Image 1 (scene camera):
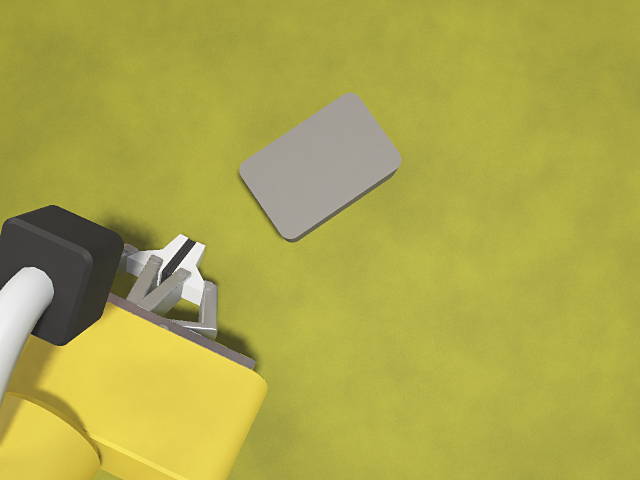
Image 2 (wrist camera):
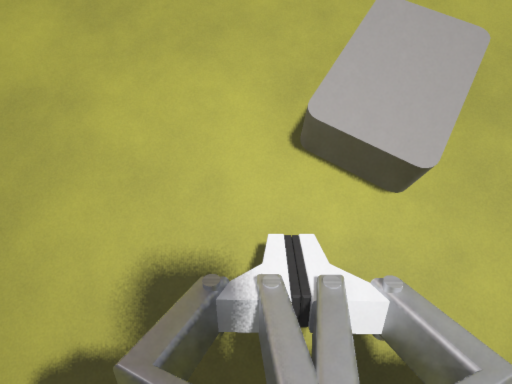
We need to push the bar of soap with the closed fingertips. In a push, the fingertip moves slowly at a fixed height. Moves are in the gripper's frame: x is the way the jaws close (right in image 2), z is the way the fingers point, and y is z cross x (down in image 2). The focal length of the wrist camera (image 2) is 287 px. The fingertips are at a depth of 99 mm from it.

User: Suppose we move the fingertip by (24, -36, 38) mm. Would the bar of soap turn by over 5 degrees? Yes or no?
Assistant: Yes

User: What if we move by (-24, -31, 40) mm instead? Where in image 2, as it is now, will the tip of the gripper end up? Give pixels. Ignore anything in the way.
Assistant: (228, 130)
